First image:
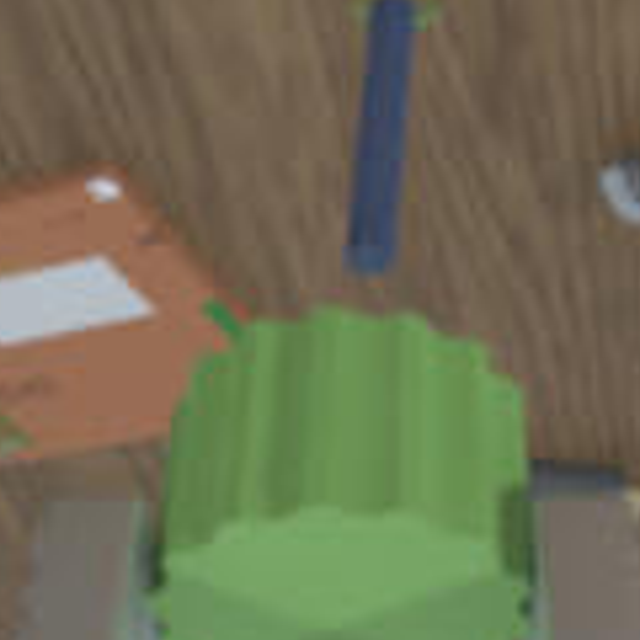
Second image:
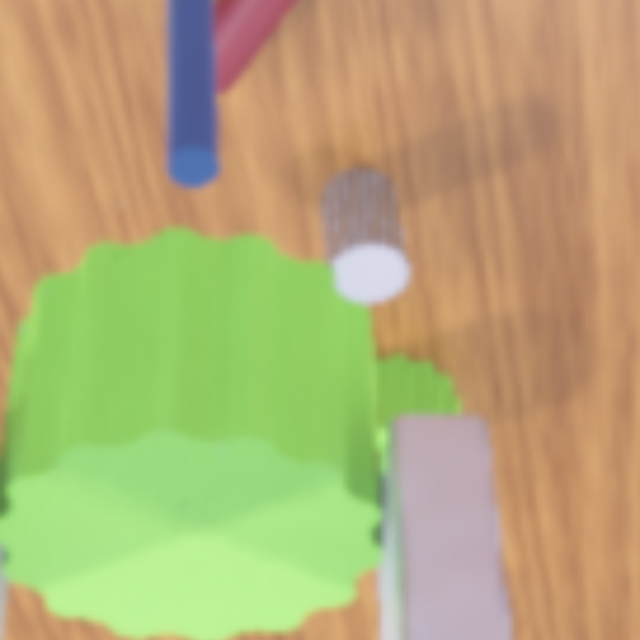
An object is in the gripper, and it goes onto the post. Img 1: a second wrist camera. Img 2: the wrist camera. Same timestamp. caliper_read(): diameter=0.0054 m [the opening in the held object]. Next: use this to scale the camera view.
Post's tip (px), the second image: (193, 168)
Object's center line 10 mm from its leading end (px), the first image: (346, 519)
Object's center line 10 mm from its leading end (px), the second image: (192, 444)
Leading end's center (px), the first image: (350, 421)
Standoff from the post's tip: 20 mm
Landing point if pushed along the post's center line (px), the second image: (194, 193)
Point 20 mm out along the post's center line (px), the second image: (196, 320)
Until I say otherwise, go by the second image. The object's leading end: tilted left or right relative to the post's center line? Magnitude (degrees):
3.0° right
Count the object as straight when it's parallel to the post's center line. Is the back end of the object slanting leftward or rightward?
It slants leftward.
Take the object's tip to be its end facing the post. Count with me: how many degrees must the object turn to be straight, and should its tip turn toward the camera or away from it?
6.9 degrees, away from the camera.
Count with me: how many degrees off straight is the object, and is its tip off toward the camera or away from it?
6.9 degrees, toward the camera.
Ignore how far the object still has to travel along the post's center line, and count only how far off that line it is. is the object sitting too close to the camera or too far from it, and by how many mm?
too far from the camera, 3 mm
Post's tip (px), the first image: (369, 261)
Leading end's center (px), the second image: (197, 344)
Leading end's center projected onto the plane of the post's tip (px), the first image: (368, 241)
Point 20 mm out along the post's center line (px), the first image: (351, 442)
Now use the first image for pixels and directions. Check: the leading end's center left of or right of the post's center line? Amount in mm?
0 mm
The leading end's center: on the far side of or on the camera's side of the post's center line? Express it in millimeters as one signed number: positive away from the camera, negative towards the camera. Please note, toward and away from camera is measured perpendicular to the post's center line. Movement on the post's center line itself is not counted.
-3
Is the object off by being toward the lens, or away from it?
Toward the lens, 3 mm.
